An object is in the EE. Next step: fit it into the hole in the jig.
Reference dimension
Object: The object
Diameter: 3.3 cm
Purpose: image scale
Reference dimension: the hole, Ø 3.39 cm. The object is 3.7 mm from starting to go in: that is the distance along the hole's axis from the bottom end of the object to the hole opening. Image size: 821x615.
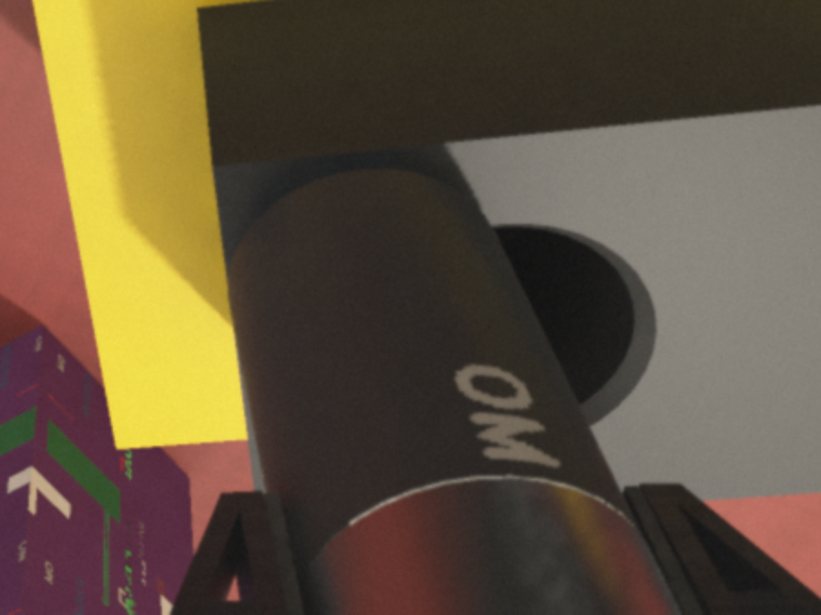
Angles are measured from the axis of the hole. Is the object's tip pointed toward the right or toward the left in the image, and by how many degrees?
Toward the left, 4°
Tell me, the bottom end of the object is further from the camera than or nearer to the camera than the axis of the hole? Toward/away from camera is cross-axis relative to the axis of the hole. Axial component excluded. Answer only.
Nearer
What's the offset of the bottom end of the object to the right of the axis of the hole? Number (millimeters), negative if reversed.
-13.9
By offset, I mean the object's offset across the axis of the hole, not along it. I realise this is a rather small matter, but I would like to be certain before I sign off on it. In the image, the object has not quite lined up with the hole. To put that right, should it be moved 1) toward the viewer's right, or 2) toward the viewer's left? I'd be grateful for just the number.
1
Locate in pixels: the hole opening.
[501, 344]
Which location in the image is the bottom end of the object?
[363, 279]
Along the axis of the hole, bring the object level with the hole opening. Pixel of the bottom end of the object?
[358, 259]
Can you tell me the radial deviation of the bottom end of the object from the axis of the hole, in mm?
22.9 mm
